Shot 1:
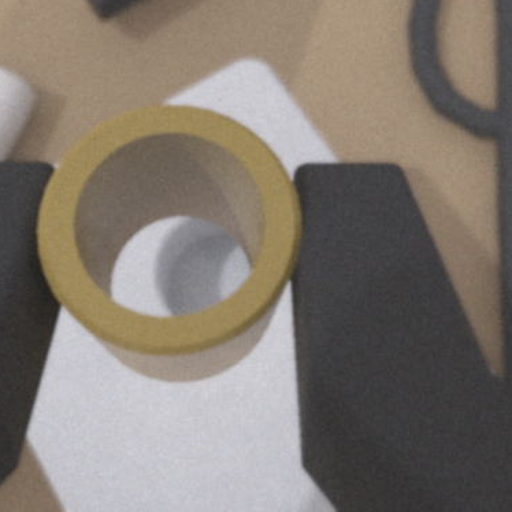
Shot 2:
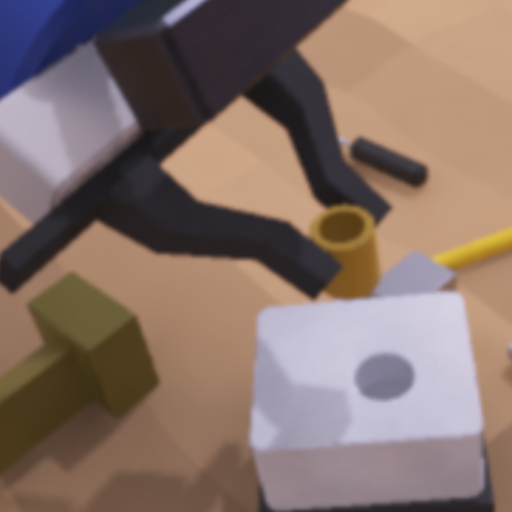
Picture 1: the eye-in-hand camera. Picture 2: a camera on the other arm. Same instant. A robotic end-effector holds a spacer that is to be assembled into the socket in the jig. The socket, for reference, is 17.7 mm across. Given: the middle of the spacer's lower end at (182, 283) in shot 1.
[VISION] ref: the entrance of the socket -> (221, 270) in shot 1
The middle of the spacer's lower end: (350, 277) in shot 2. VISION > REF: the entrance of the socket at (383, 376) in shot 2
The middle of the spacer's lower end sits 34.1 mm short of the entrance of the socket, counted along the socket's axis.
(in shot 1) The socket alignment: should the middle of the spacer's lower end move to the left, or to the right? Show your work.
Bottom at (182, 283), socket at (221, 270)
Gap along the axis ≈ 34.1 mm
Pushed straight in, it lands at (202, 338)
Its miss has a component of 18.0 px to the left
Scale that way ≈ 7.47 px/mm
Offset = 18.0 / 7.47 = 2.4 mm
So: right
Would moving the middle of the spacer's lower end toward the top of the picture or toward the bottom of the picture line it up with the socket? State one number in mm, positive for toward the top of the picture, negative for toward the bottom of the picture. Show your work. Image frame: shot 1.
Bottom at (182, 283), socket at (221, 270)
Gap along the axis ≈ 34.1 mm
Pushed straight in, it lands at (202, 338)
Its miss has a component of 68.0 px toward the bottom of the picture
Scale that way ≈ 7.44 px/mm
Offset = 68.0 / 7.44 = 9.1 mm
So: 9.1
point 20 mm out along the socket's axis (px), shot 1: (216, 229)
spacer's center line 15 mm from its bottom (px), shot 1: (173, 237)
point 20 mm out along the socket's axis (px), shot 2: (378, 329)
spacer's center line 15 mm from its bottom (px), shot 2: (343, 238)
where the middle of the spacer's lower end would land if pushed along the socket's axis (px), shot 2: (361, 359)
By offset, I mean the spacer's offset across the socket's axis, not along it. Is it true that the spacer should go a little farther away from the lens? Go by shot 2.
No
